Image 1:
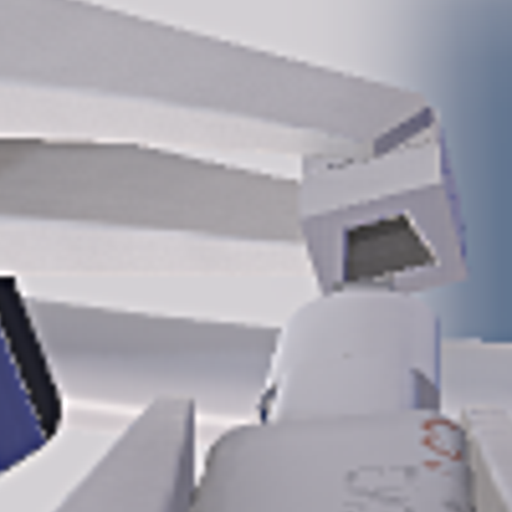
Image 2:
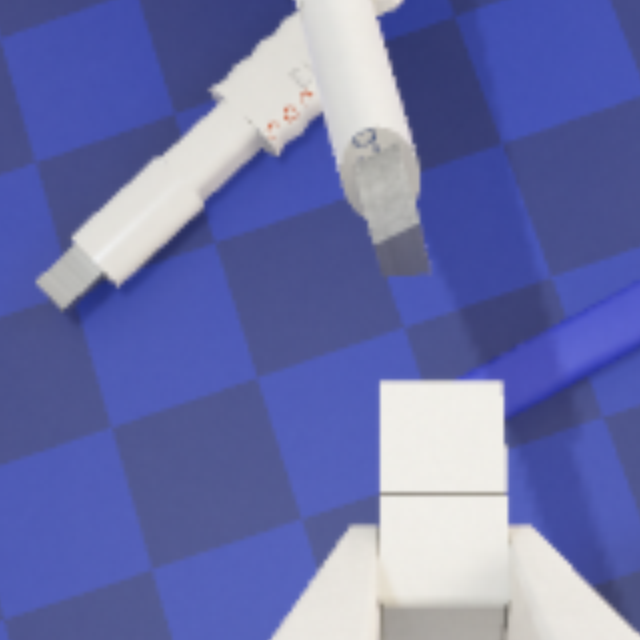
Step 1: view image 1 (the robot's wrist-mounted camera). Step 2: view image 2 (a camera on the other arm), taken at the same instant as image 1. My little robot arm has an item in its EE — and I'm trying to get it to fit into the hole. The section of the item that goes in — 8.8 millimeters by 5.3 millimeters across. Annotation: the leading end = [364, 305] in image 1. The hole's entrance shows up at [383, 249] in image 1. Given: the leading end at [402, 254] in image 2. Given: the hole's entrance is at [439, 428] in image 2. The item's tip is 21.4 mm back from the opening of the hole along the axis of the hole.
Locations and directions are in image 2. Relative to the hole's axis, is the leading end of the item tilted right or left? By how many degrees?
11.5 degrees right
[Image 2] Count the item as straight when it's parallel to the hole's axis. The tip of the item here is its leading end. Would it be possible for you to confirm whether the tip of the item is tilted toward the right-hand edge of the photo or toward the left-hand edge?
It is tilted toward the right-hand edge.
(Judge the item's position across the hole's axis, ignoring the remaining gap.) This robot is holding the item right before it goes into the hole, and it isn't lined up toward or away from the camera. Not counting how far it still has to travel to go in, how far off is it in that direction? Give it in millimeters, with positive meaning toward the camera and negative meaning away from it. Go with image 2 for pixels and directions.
+1.2 mm
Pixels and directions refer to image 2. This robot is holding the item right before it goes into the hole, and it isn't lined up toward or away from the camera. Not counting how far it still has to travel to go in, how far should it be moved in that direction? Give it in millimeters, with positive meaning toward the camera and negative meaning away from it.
-1.2 mm
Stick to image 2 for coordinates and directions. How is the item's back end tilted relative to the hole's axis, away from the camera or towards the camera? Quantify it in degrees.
1.0 degrees away
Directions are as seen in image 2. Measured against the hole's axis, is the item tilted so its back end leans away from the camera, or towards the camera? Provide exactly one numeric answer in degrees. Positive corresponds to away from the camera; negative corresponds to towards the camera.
+1.0
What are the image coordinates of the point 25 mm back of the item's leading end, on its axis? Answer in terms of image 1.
[354, 372]
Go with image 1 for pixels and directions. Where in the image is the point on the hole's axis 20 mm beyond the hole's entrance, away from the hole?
[385, 329]
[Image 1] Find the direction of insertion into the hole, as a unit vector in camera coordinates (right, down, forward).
[0.05, -0.49, 0.87]
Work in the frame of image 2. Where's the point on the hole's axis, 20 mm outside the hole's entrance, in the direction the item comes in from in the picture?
[436, 272]
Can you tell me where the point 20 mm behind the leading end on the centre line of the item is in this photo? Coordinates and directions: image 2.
[366, 121]
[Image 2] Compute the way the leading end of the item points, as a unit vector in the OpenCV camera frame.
[0.20, 0.84, -0.50]
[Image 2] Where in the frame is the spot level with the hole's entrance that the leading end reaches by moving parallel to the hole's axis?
[402, 422]
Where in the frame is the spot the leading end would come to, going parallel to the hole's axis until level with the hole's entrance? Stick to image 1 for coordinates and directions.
[364, 221]
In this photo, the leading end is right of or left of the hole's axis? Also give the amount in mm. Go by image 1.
2.0 mm left
